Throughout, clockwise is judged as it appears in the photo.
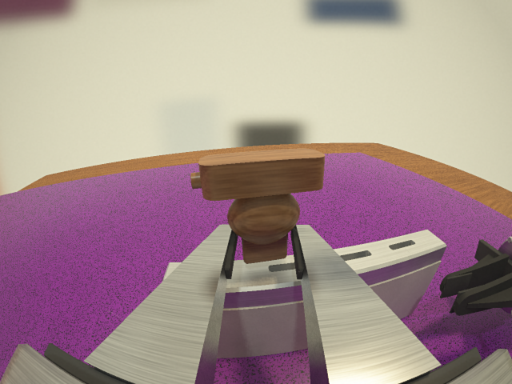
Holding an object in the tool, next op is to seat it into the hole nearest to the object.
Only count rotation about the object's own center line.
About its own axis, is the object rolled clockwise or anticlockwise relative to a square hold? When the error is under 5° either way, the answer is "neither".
Anticlockwise
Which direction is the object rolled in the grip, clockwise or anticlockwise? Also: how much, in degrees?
Anticlockwise, 11°
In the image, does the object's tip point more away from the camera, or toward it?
Away
